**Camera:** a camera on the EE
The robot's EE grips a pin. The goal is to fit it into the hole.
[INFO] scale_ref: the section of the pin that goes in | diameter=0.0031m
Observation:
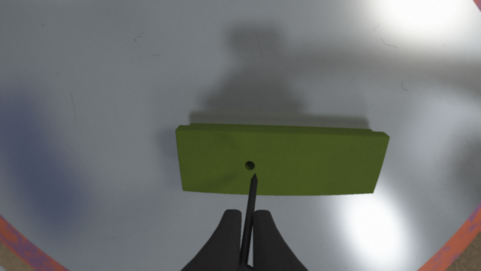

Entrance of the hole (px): (249, 165)
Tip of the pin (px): (255, 173)
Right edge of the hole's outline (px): (254, 166)
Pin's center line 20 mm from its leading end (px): (250, 207)
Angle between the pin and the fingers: 13°
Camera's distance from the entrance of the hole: 11.2 cm
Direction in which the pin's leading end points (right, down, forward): [0.13, -0.53, 0.84]
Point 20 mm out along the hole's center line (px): (248, 190)
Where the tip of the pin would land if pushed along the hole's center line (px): (255, 165)
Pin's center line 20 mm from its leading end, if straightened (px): (255, 201)
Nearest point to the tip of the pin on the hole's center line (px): (249, 173)
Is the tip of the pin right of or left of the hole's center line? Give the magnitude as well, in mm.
2.8 mm right
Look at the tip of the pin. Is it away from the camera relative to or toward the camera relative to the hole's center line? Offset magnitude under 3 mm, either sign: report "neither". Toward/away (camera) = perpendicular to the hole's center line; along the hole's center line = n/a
neither
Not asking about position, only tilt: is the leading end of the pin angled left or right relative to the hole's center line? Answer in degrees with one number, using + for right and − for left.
4
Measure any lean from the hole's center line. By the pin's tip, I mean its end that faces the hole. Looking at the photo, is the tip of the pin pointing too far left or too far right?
It's pointing too far right.
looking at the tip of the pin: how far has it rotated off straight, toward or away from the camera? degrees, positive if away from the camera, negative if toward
-10°
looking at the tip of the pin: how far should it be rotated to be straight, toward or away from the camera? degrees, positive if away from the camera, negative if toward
+10°
